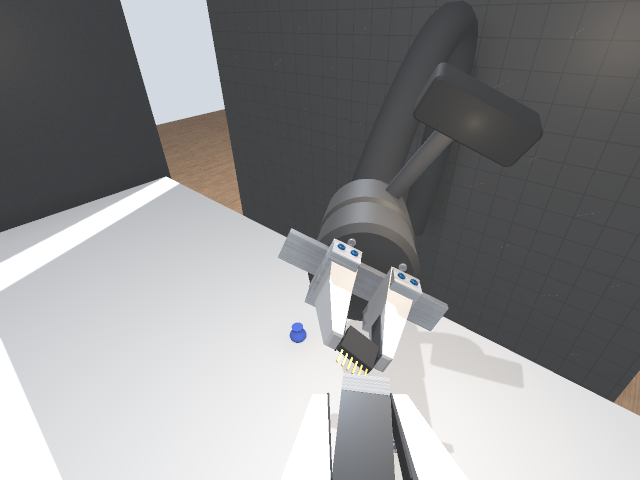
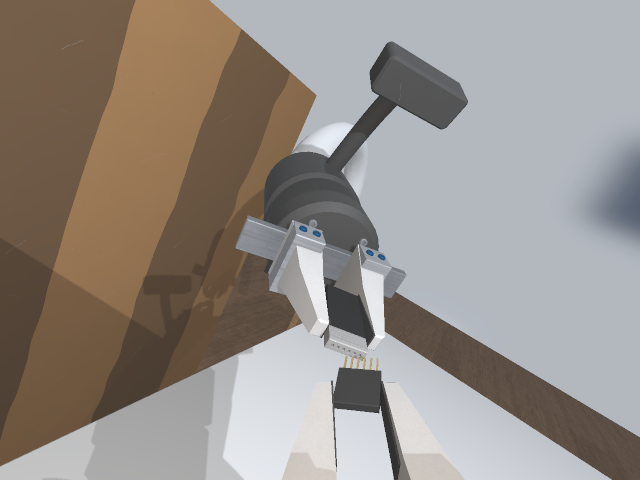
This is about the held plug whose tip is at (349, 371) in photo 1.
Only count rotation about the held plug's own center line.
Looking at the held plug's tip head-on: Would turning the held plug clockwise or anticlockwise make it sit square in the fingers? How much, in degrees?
6 degrees anticlockwise
